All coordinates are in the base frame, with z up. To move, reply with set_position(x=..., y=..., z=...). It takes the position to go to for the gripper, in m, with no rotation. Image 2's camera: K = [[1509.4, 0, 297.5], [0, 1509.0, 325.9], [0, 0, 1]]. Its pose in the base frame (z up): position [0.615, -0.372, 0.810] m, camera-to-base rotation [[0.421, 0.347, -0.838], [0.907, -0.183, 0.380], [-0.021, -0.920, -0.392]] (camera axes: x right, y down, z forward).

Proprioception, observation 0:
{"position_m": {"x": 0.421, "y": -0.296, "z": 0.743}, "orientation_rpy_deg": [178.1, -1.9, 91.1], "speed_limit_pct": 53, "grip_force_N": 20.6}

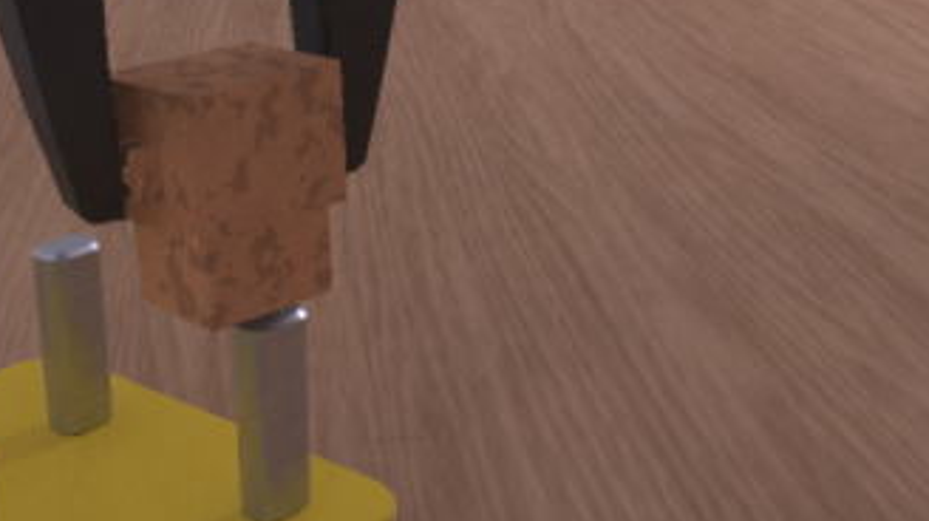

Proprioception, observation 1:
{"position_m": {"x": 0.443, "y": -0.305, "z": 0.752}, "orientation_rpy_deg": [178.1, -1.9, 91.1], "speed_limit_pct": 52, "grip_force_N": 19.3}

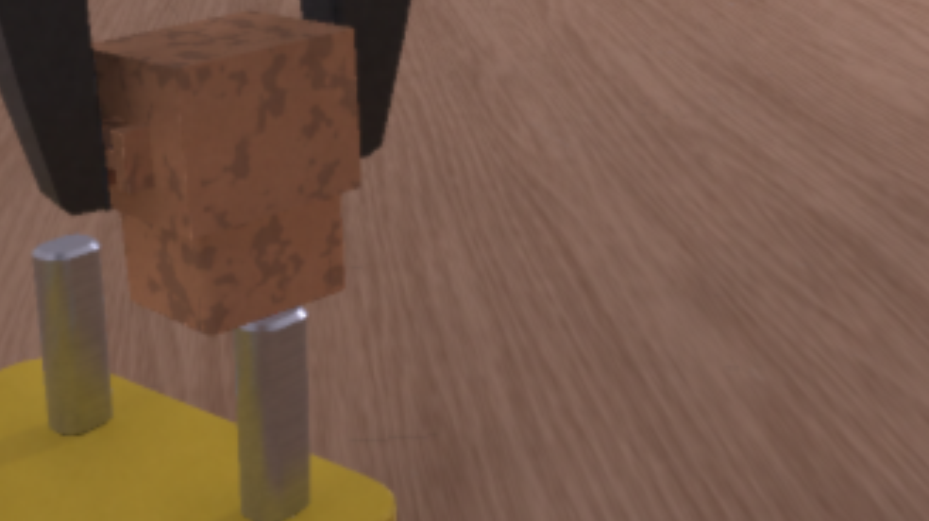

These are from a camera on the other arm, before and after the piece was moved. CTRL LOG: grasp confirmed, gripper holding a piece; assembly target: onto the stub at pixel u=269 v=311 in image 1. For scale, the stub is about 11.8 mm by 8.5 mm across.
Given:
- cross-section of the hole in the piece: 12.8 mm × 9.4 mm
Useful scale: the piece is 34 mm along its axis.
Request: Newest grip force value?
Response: 19.3 N
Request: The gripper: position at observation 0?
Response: {"x": 0.421, "y": -0.296, "z": 0.743}
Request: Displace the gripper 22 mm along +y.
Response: set_position(x=0.443, y=-0.283, z=0.752)
